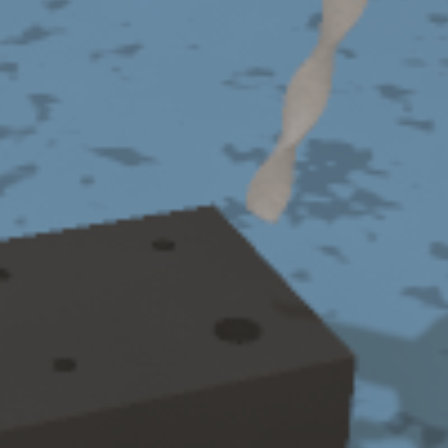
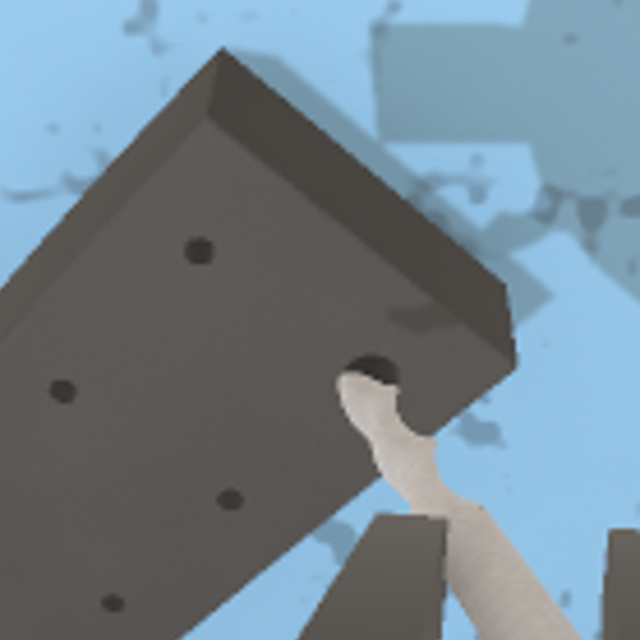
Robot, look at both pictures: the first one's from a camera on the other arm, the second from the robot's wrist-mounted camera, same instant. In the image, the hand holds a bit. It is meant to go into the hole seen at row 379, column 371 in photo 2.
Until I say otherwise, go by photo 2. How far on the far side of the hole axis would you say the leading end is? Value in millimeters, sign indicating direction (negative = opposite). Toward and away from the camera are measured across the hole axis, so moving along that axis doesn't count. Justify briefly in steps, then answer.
Photo 2: leading end at [363, 387], hole at [371, 379]
Photo 1: leading end at [260, 214], hole at [237, 330]
Let g be the gap along the axis, d the offset away from photo 2's camera, and s the offset to the right in photo 2
s ≈ -0.9 mm
In photo 2 it looks 0.9 mm out along the axis: 0.62 g + 0.78 d = 0.9
In photo 1 it looks 17.4 mm out along the axis: 0.86 g - 0.49 d - 0.17 s = 17.4
Solving: g = 14.3 mm, d = -10.2 mm
=> -10.2
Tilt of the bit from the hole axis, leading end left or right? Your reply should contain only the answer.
Left
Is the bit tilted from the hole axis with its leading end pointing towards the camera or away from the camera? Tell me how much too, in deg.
19 deg away
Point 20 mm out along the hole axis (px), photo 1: [244, 210]
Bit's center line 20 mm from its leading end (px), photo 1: [309, 88]
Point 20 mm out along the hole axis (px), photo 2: [374, 491]
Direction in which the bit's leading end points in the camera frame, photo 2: [-0.36, -0.39, 0.85]
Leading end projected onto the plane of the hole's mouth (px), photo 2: [362, 311]
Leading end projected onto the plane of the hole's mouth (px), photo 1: [255, 297]
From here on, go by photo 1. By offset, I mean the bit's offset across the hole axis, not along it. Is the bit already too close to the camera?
No
